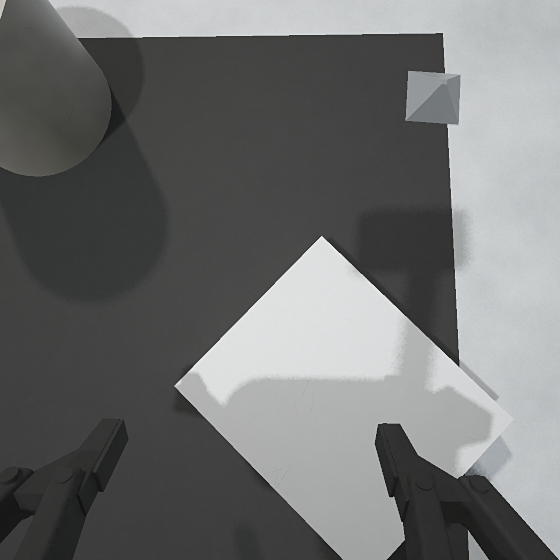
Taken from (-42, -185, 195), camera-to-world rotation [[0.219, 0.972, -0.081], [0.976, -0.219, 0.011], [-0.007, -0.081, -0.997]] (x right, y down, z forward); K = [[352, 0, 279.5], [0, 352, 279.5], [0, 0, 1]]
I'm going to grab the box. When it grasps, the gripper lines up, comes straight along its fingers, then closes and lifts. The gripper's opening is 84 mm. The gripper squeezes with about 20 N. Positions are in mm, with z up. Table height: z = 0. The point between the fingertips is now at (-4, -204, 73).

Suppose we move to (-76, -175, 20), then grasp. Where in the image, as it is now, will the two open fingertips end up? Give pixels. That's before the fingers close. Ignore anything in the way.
(204, 237) and (371, 239)

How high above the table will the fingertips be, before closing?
20 mm

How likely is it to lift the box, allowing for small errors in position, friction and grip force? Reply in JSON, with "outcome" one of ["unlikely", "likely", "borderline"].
{"outcome": "unlikely"}
